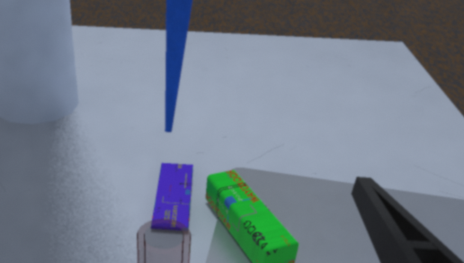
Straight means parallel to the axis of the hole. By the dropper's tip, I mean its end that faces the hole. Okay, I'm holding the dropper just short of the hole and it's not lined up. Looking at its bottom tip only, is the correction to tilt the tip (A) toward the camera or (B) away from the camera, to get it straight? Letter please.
B

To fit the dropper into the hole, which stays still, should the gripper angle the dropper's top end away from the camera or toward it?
Angle the top end 9 degrees toward the camera.

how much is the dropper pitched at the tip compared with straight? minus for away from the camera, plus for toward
+9°

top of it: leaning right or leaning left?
right

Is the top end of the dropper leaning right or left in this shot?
Right.

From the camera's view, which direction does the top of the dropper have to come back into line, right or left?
Left

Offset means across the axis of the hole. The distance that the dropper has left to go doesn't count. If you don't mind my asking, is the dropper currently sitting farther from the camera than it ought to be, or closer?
farther

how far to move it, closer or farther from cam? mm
closer, 1.6 mm
